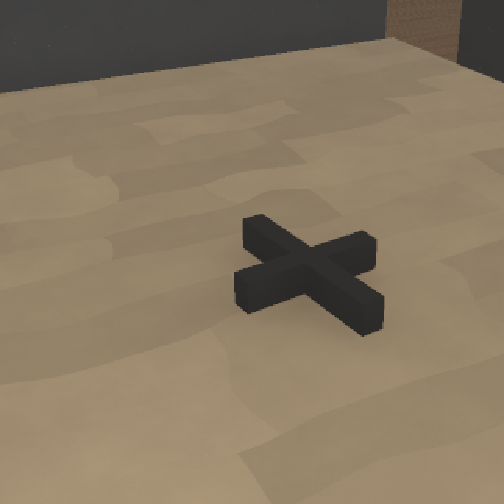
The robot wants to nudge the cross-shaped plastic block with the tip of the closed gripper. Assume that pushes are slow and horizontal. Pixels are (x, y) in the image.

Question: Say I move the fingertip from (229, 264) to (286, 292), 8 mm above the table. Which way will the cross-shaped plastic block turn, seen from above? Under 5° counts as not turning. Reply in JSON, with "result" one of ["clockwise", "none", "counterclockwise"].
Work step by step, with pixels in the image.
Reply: In the image, it goes mostly right.
The center of mass is at (307, 270).
The push's line passes below the center of mass.
Pushing right, below the center of mass, turns it counterclockwise.
Answer: {"result": "counterclockwise"}
